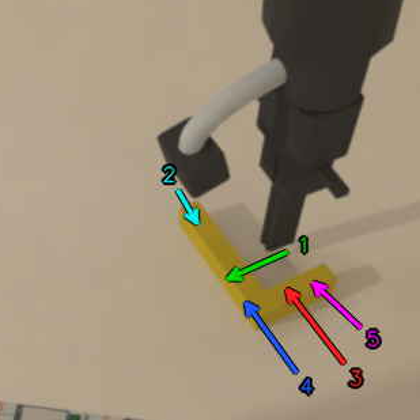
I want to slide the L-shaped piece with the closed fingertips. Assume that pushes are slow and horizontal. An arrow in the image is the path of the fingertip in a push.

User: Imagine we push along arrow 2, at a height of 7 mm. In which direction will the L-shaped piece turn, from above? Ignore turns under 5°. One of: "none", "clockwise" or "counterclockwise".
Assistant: none
